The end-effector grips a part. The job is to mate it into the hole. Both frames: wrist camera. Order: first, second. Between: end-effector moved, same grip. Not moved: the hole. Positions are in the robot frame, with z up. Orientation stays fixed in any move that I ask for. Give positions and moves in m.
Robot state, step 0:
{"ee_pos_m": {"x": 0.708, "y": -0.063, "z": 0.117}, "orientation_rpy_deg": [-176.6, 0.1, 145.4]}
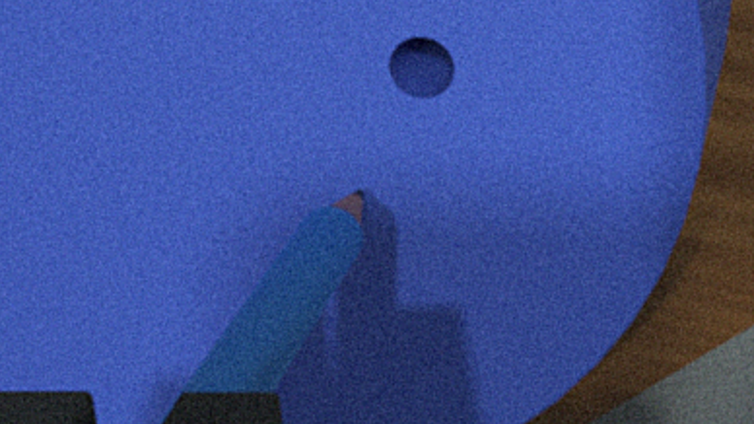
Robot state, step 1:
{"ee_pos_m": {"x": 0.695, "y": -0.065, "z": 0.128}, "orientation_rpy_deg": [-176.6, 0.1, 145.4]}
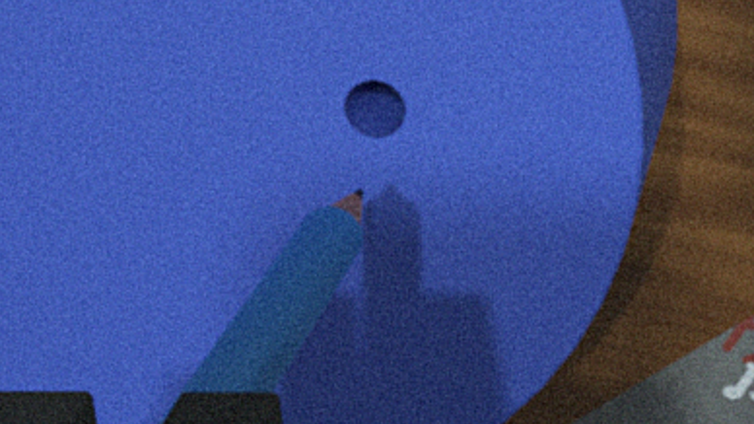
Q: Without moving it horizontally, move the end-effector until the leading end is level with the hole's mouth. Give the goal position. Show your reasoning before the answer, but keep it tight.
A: Now at {"x": 0.695, "y": -0.065, "z": 0.128}
Move by {"x": 0.000, "y": 0.000, "z": -0.014}
x: 0.695 + 0.000 = 0.695
y: -0.065 + 0.000 = -0.065
z: 0.128 - 0.014 = 0.114
Answer: {"x": 0.695, "y": -0.065, "z": 0.114}

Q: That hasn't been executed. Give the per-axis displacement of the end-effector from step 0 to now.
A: {"x": -0.013, "y": -0.002, "z": 0.011}

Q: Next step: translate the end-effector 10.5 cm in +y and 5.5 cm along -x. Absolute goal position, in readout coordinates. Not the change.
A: {"x": 0.640, "y": 0.040, "z": 0.128}
